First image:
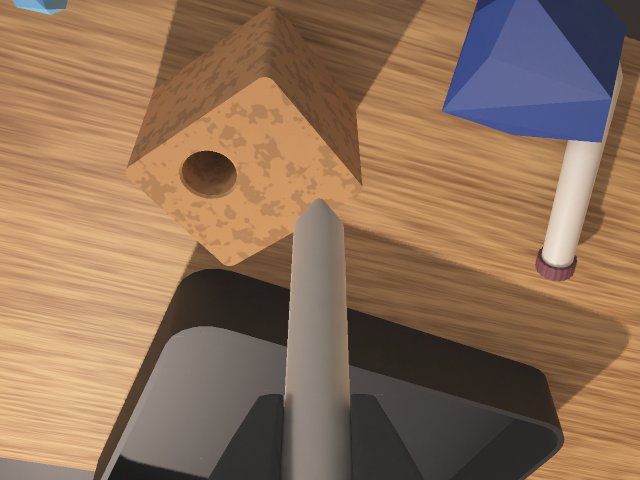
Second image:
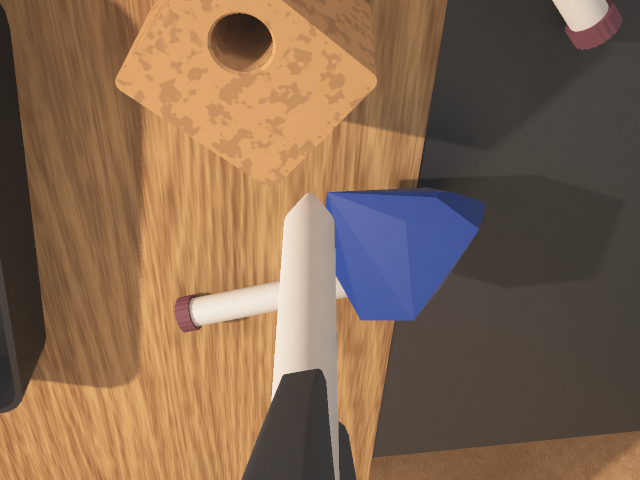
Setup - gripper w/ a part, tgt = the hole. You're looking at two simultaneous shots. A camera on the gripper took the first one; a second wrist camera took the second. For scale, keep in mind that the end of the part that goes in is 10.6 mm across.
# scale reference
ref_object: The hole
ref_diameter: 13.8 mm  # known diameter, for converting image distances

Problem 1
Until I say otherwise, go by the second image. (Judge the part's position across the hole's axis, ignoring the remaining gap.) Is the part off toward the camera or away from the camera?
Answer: away from the camera
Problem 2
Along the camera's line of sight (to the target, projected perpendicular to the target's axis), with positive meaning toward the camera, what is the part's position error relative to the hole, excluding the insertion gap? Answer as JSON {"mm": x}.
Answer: {"mm": -22}
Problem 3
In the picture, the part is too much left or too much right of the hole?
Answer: Too much right
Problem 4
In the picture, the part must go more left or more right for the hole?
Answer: More left
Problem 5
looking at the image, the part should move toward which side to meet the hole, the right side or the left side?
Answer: the left side
